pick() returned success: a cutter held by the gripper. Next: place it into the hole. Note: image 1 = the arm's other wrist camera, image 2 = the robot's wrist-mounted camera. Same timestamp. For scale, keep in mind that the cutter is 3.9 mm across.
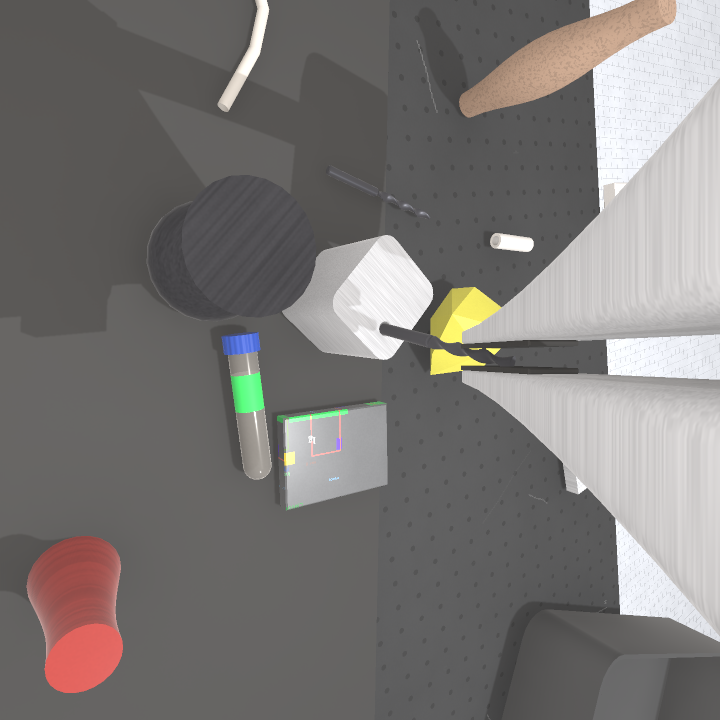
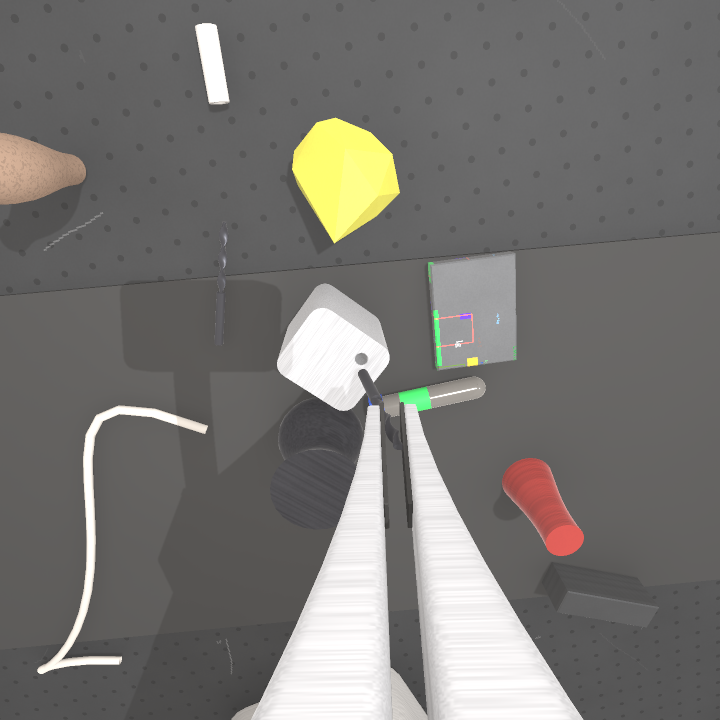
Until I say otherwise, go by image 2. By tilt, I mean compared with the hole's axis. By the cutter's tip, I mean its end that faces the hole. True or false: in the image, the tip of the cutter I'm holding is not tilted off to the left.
False
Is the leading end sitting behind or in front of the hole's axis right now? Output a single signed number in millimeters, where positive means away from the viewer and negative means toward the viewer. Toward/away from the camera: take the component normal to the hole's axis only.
4.0
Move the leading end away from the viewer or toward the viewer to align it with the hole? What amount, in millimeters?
Toward, 4.0 mm
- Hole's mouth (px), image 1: (385, 328)
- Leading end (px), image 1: (383, 328)
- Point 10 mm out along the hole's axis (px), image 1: (402, 329)
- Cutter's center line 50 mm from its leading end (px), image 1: (495, 359)
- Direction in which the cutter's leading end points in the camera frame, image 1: [-0.53, -0.20, 0.82]
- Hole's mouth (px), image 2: (361, 359)
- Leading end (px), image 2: (362, 373)
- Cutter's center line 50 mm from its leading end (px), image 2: (395, 437)
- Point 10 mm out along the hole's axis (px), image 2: (362, 369)
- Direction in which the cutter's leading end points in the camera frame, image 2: [-0.18, -0.33, 0.93]
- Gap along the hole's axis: 4.4 mm
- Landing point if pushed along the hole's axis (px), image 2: (362, 368)
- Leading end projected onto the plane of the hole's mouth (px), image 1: (375, 328)
